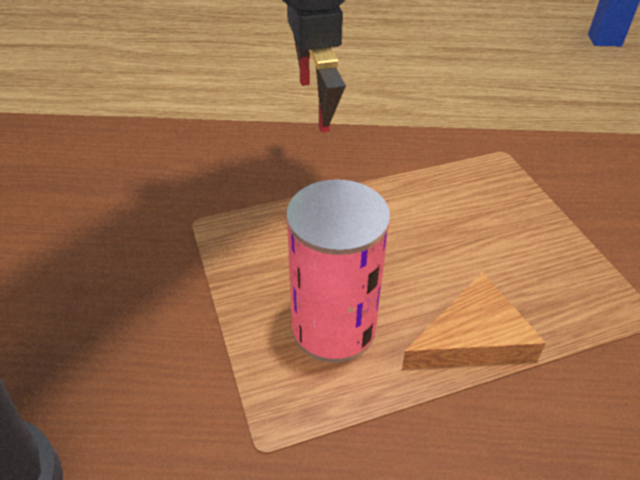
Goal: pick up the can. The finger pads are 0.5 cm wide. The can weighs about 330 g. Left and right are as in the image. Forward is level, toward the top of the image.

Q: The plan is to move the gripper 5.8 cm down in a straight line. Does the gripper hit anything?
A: No.
